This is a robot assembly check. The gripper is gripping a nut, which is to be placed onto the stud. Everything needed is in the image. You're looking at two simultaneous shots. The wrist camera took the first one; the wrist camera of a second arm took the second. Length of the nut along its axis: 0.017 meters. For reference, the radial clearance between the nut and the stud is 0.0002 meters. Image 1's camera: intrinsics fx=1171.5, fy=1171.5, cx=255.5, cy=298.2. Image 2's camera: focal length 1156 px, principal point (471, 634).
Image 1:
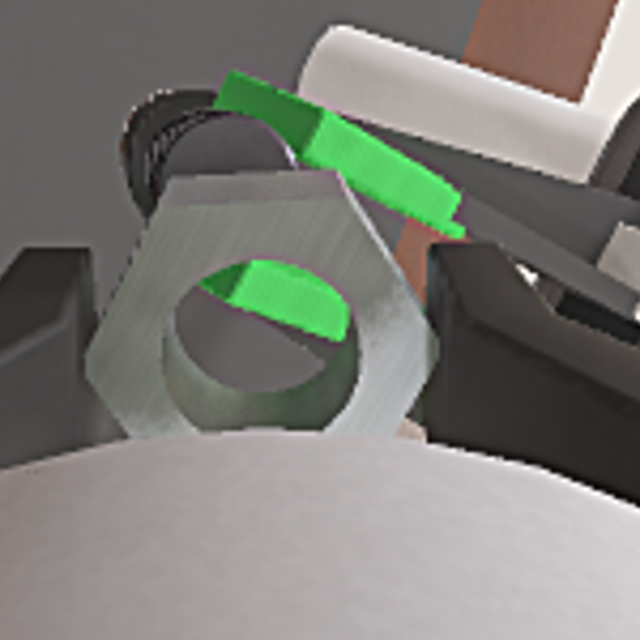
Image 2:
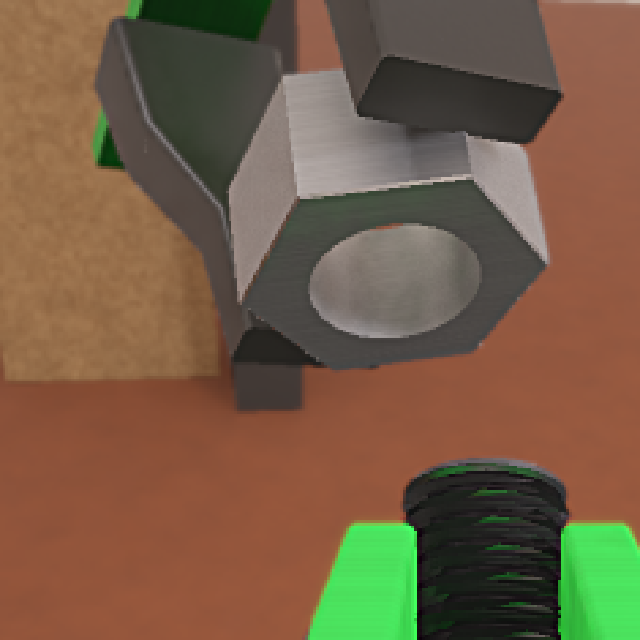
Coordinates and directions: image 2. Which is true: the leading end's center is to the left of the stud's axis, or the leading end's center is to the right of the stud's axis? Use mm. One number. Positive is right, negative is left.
-10.7

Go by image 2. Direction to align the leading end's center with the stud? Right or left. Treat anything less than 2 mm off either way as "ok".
right

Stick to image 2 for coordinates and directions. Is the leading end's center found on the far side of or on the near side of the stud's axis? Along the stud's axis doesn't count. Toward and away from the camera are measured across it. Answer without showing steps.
near side

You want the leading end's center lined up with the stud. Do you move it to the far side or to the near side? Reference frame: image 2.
far side

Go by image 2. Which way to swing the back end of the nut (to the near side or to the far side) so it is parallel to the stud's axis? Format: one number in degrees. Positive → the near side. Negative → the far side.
4

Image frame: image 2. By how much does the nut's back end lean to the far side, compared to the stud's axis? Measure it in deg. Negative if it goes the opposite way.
4

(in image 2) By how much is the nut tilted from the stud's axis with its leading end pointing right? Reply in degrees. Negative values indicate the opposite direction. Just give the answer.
8
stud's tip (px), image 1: (228, 186)
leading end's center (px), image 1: (260, 310)
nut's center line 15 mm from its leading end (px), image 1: (261, 351)
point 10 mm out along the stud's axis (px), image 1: (237, 193)
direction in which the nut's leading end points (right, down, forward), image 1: [0.00, -0.27, 0.96]
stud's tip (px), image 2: (485, 491)
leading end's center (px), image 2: (395, 285)
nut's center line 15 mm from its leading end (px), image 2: (380, 185)
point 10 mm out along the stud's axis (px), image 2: (485, 414)
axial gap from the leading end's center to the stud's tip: 23.5 mm
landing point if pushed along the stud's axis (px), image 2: (391, 467)
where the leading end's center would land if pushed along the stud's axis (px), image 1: (237, 278)
